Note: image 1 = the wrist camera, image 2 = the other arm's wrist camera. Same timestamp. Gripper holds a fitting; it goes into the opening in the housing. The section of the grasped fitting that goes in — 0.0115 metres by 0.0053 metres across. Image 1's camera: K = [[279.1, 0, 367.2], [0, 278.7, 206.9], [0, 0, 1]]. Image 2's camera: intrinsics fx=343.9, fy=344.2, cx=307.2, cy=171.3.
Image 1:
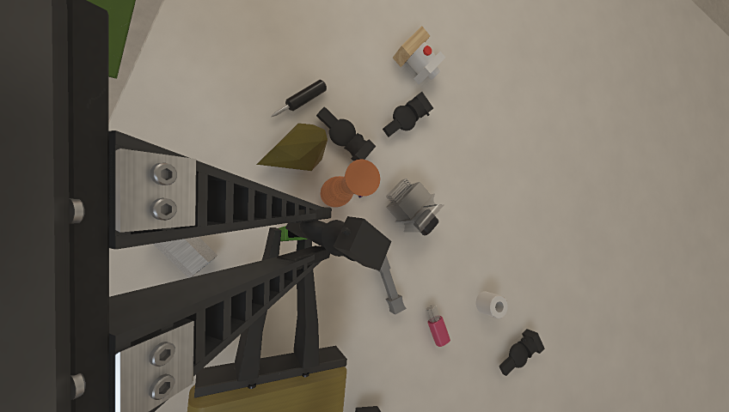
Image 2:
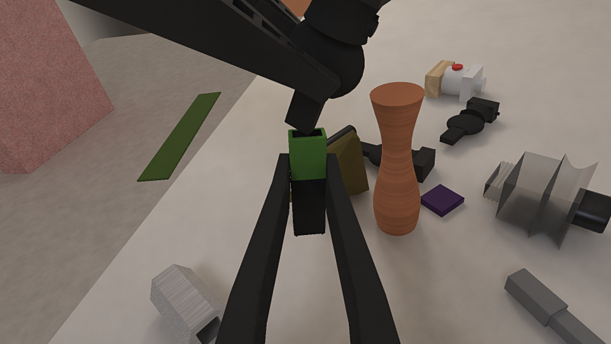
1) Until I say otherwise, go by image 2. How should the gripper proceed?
Tilt the fitting's tail end 18° left and 10° away from the camera, pivoting on its tip. Twist it 31° counterclockwise, as seen from its tail end. Move the fitting 3.1 mm right and 2.2 mm towards the camera. Then slide it straight in.
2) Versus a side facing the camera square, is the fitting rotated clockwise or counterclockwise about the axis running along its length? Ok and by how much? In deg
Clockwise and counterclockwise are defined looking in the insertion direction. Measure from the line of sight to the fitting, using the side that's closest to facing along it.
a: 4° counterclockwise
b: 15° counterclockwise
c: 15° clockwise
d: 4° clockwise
c
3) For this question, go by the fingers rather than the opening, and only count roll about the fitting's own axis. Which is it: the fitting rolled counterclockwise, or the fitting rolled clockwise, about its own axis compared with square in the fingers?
Clockwise
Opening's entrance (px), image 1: (297, 232)
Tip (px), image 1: (293, 228)
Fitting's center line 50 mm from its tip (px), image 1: (349, 240)
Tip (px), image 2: (299, 126)
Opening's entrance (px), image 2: (307, 133)
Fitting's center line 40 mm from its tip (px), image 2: (333, 33)
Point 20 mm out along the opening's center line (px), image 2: (306, 85)
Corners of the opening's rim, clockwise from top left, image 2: (291, 130), (320, 128), (322, 135), (292, 137)
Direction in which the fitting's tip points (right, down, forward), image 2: [-0.30, 0.68, 0.67]
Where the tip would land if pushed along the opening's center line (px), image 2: (299, 130)
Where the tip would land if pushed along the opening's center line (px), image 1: (292, 228)
